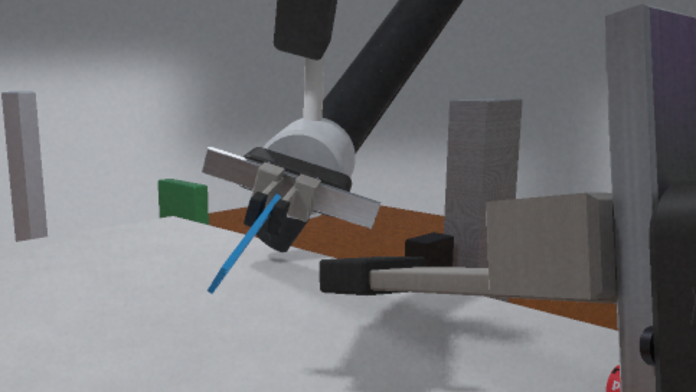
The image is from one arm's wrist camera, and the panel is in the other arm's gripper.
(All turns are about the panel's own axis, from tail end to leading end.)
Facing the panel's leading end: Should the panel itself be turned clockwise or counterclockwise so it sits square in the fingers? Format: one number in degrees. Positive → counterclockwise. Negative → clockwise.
+16
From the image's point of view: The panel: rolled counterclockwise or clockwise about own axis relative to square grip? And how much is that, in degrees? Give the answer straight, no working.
Clockwise, 16 degrees
